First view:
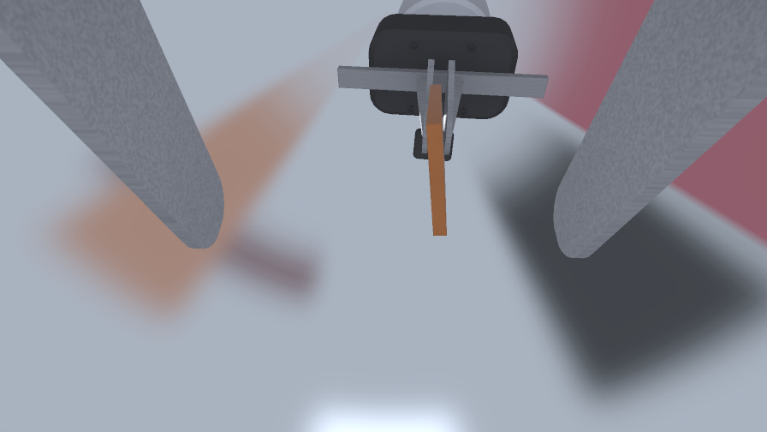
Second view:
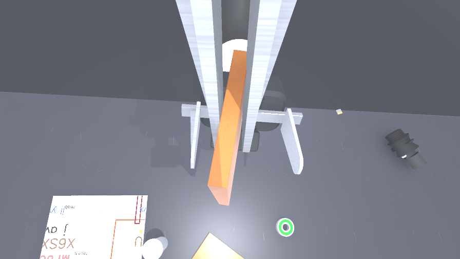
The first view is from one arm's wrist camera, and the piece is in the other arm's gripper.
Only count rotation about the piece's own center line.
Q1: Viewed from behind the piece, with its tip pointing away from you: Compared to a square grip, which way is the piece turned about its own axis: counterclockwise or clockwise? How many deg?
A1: clockwise, 8°

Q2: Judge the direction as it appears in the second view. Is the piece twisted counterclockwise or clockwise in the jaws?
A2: clockwise
